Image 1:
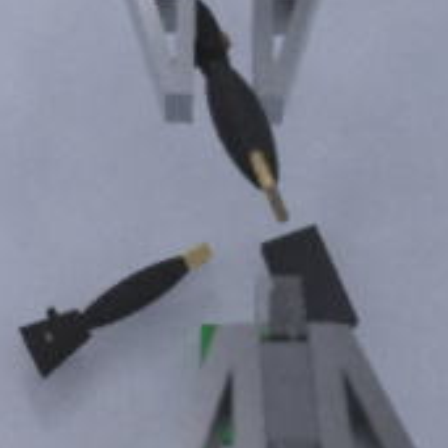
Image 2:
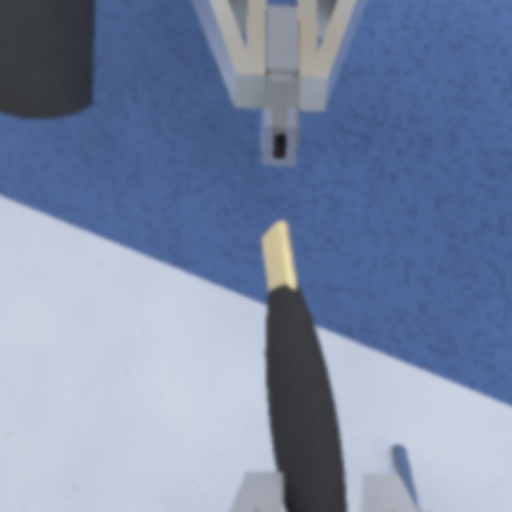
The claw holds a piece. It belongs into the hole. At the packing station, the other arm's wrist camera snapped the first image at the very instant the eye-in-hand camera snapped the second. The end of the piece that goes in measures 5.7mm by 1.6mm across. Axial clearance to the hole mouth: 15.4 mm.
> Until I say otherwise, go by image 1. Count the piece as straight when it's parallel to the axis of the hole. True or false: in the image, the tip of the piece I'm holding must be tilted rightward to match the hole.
False
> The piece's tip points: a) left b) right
b
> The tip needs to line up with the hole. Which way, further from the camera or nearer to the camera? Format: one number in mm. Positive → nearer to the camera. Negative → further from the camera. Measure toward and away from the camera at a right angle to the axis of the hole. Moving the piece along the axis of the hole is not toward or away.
-2.7
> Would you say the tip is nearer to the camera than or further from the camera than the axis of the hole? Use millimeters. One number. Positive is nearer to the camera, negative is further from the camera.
2.7
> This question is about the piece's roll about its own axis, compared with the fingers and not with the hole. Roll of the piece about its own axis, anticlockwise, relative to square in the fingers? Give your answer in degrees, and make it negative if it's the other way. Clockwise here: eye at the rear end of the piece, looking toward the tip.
-24
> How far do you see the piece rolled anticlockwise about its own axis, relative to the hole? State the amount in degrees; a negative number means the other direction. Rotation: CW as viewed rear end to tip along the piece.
-22
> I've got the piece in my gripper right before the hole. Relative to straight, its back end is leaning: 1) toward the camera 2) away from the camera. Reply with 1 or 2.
2
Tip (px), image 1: [276, 203]
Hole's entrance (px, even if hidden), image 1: [277, 310]
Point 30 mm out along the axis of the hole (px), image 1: [263, 157]
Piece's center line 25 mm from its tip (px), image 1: [239, 119]
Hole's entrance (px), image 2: [280, 146]
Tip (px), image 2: [274, 230]
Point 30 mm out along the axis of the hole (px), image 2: [279, 346]
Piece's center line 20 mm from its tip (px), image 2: [297, 385]
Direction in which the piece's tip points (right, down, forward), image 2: [-0.13, -0.82, 0.56]
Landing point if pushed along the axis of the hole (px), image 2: [275, 134]
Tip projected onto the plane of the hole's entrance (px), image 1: [285, 288]
